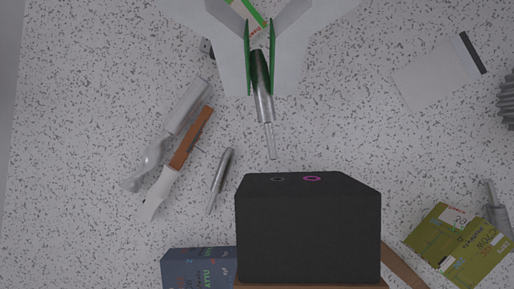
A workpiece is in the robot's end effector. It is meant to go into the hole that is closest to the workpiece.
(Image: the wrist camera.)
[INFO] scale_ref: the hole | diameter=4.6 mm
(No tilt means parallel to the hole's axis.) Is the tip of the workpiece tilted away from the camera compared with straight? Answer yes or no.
yes
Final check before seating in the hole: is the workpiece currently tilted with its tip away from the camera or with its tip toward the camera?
It is tilted with its tip 4° away from the camera.
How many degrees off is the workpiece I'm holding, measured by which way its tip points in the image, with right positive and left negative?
7°
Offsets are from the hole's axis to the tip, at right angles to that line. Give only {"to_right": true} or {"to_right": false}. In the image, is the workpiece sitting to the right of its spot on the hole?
{"to_right": false}
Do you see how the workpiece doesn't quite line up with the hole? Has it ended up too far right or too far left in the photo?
It's ended up too far left.
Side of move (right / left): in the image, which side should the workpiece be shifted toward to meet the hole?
Right
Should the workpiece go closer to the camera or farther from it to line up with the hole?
Closer
